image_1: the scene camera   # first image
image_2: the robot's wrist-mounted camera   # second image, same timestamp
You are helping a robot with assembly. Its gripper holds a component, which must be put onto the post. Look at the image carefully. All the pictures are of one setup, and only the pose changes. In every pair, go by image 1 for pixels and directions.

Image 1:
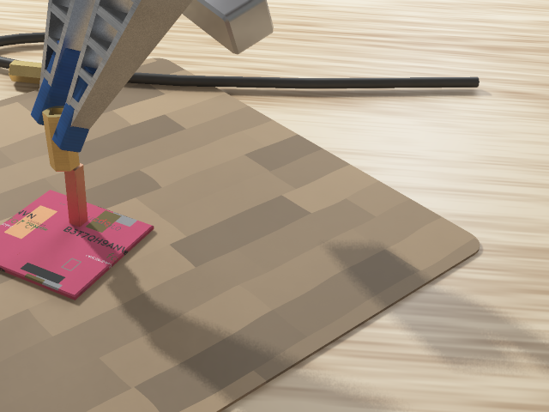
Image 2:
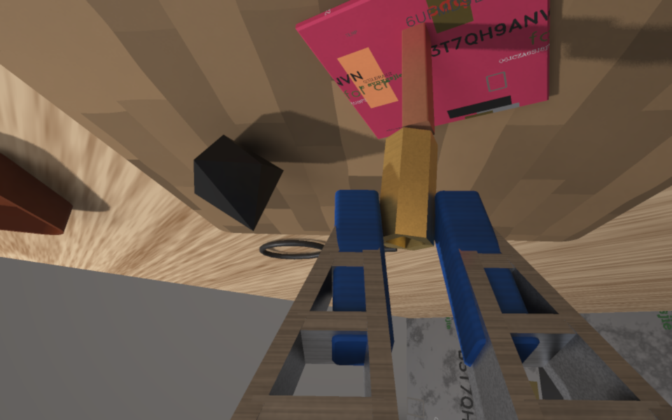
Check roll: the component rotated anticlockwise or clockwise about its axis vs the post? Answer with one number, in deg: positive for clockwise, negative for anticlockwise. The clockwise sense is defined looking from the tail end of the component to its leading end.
-30

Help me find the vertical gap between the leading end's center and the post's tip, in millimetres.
1

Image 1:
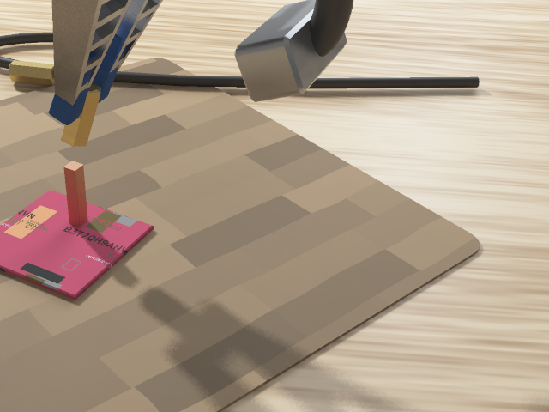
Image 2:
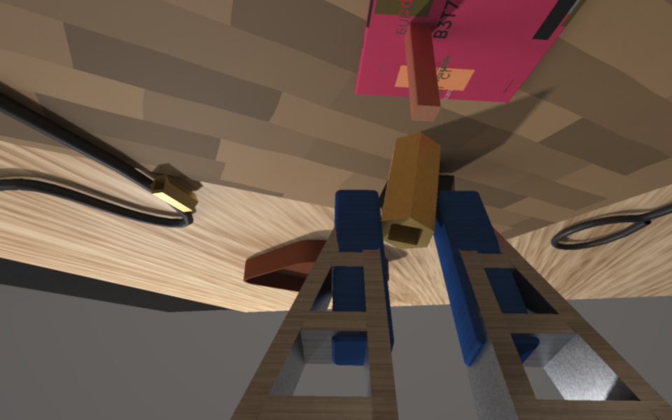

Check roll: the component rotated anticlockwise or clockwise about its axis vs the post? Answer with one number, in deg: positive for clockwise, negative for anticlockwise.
-4

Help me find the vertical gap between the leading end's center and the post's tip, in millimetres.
11

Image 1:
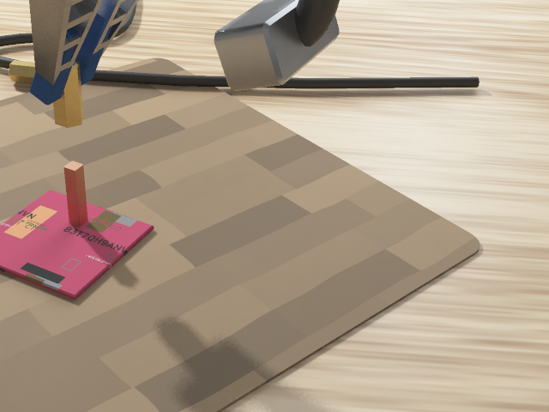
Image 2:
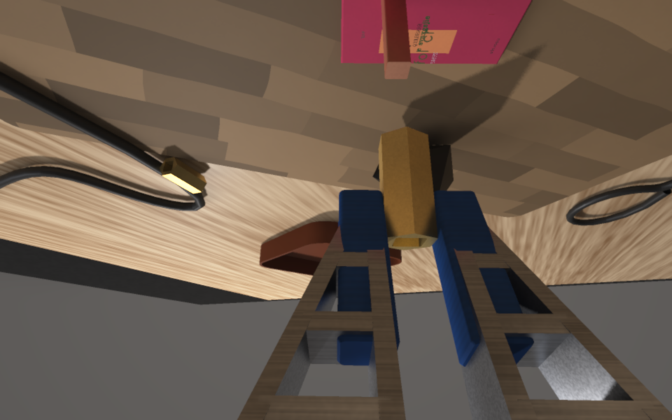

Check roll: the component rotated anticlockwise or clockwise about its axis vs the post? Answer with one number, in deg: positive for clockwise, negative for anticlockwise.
0

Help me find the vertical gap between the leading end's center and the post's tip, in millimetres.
22
